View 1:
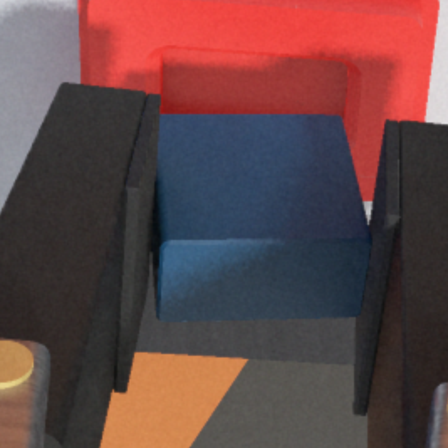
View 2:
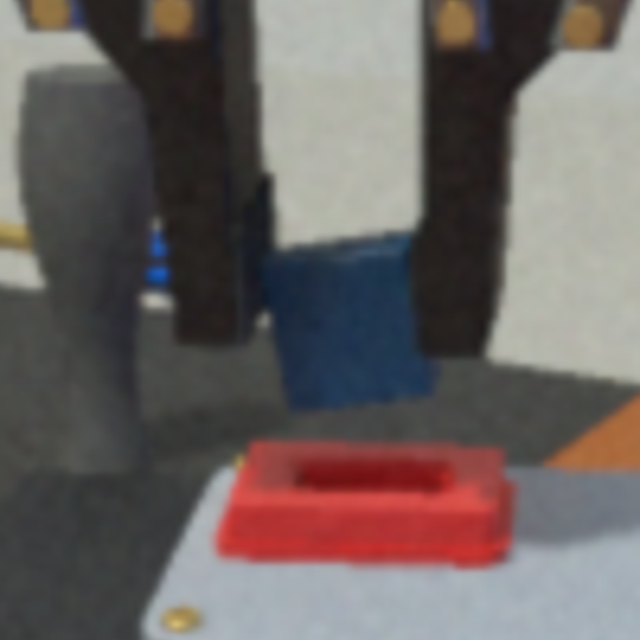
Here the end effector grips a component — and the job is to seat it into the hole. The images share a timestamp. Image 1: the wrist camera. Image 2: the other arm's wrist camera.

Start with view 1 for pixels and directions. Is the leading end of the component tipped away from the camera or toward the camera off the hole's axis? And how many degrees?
Away, 2.0 deg

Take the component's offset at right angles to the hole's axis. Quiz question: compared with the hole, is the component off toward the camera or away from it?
Toward it

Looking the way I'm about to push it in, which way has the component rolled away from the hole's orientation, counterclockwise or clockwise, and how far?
Clockwise, 2.6°.

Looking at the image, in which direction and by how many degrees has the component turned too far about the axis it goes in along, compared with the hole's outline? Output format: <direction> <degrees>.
clockwise 2.6

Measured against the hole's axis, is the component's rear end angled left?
No

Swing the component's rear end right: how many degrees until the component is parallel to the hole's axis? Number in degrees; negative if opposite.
-9.8

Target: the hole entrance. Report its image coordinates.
x=252, y=103

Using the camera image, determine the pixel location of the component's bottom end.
x=244, y=151

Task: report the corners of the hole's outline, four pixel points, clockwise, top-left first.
x=158, y=55, x=349, y=69, x=342, y=149, x=158, y=136

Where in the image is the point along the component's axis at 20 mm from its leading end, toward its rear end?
x=264, y=277

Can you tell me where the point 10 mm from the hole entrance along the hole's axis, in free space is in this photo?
x=245, y=158

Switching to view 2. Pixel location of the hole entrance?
x=369, y=475

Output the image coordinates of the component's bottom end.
x=365, y=393

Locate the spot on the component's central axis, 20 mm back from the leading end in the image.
x=337, y=252

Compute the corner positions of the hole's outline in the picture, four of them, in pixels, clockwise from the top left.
x=299, y=459, x=447, y=463, x=441, y=491, x=288, y=486

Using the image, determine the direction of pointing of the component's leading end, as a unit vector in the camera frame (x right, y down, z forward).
[0.16, 0.89, 0.44]

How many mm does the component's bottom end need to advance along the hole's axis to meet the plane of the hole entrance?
13.0 mm

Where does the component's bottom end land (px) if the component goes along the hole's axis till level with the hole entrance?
x=367, y=482

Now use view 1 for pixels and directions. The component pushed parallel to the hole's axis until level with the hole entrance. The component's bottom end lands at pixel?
x=253, y=80

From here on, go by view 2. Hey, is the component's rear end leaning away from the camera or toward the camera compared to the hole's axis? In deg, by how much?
Toward, 0.3 deg
